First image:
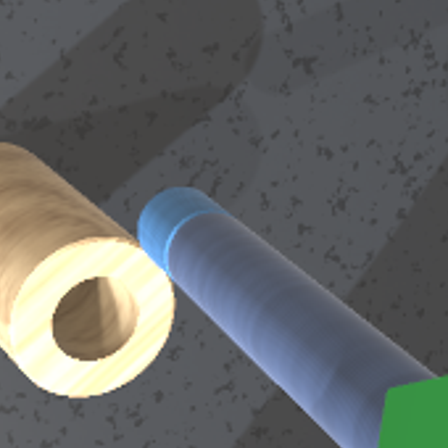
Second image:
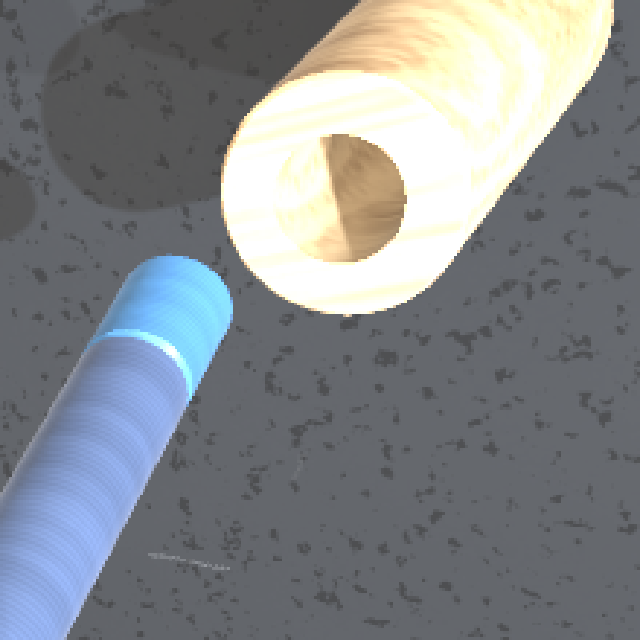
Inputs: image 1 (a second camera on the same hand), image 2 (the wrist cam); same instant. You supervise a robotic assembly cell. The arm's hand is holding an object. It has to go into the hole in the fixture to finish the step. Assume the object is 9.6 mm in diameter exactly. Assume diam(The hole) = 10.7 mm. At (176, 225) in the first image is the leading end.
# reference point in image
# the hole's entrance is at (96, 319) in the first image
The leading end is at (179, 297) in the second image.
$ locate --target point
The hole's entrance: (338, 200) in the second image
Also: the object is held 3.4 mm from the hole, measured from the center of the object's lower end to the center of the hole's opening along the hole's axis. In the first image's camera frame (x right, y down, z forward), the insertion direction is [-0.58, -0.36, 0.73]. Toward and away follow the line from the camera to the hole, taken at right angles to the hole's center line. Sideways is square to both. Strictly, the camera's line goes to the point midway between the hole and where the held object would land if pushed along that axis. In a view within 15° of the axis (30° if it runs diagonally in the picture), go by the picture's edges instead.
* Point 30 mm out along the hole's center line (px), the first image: (210, 428)
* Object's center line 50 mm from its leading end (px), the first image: (344, 373)
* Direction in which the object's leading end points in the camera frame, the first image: [-0.47, -0.29, 0.83]
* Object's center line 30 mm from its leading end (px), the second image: (54, 524)
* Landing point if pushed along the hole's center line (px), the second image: (196, 280)
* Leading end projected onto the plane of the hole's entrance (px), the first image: (164, 215)

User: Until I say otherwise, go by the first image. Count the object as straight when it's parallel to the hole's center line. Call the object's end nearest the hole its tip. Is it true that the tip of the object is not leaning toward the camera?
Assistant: Yes

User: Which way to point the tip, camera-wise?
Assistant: Toward the camera.
